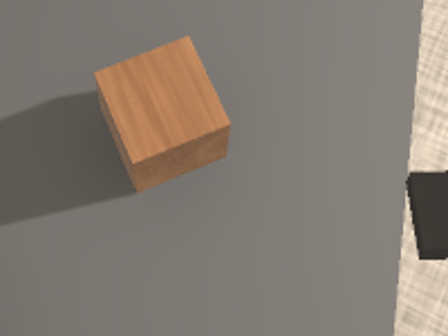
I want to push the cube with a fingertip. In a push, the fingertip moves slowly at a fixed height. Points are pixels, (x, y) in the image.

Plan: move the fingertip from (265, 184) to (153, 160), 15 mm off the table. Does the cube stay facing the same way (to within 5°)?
No.
